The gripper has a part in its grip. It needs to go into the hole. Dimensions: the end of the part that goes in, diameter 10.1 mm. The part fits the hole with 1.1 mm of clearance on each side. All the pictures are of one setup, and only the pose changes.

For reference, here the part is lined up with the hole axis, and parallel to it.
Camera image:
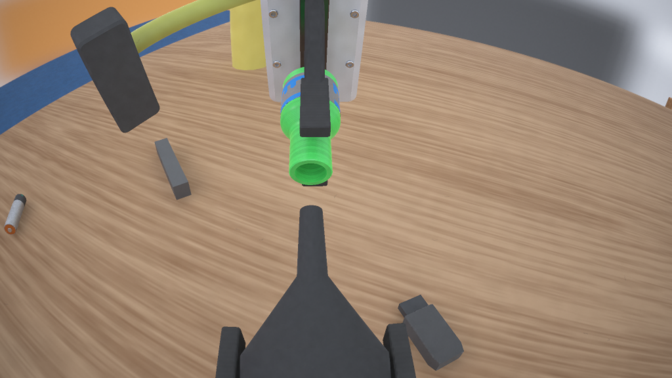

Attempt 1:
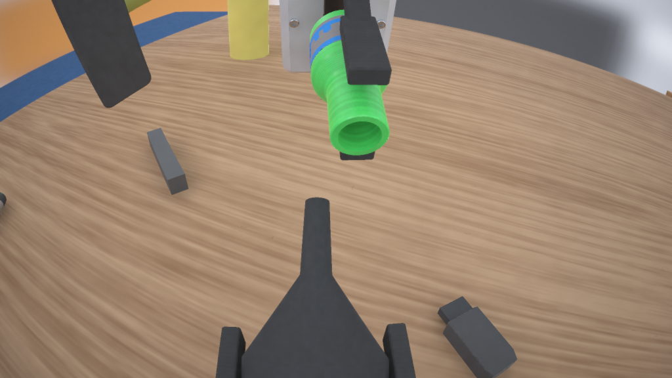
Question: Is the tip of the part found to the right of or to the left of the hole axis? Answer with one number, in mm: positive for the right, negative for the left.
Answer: -14.4
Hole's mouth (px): (360, 137)
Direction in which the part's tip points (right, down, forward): [0.00, -0.92, 0.39]

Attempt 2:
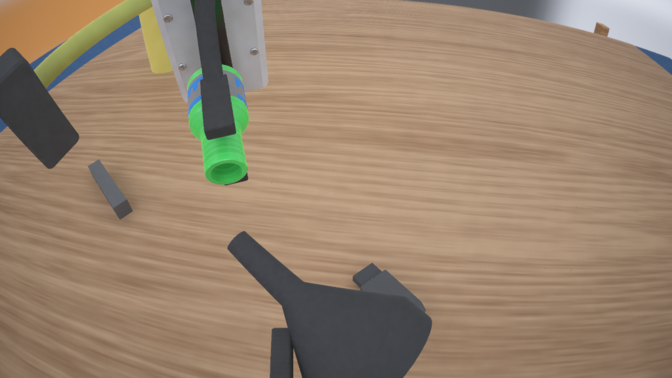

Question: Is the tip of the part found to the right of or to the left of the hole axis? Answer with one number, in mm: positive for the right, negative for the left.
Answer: -0.6
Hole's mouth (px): (226, 172)
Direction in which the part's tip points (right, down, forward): [-0.75, -0.64, 0.17]

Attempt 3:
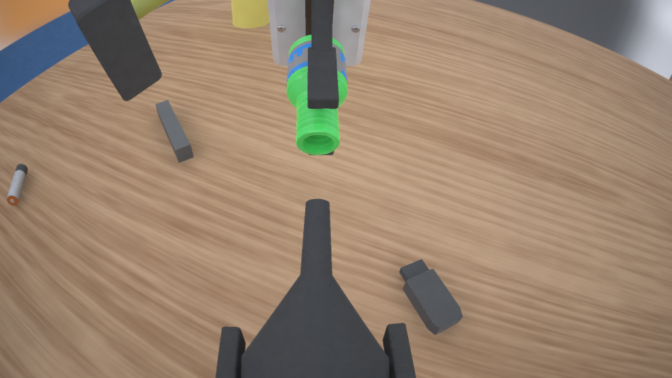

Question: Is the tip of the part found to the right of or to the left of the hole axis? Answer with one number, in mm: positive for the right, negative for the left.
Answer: -0.5
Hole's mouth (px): (317, 144)
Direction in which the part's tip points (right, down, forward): [0.00, -0.90, 0.43]

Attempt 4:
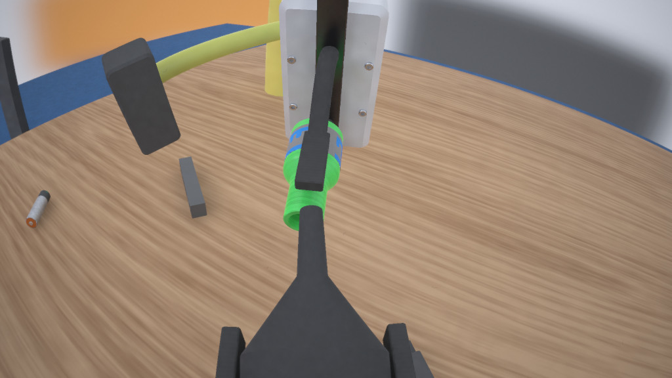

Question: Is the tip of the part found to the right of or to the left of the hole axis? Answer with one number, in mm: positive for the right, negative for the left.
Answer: +2.4
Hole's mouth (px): (303, 222)
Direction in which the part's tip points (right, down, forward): [-0.05, -0.83, 0.55]

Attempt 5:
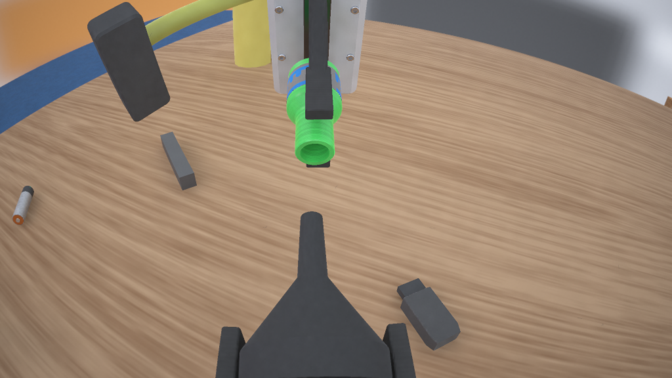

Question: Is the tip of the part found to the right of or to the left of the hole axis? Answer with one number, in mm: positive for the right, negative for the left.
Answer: -1.7
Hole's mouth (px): (314, 153)
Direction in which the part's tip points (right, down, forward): [-0.05, -0.76, 0.64]

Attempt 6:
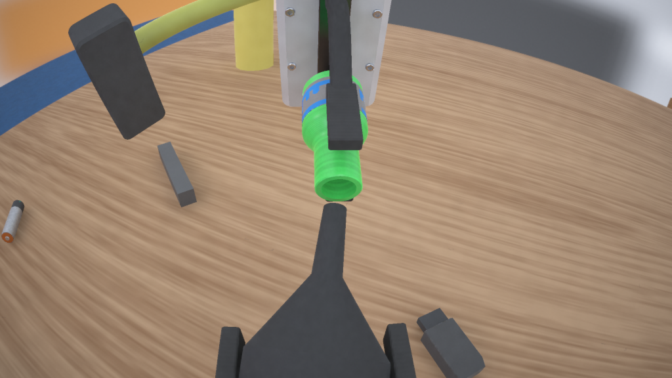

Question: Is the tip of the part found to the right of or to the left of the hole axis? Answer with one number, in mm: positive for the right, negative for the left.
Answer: -1.6
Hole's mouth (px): (338, 189)
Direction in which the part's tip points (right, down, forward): [0.11, -0.86, 0.50]
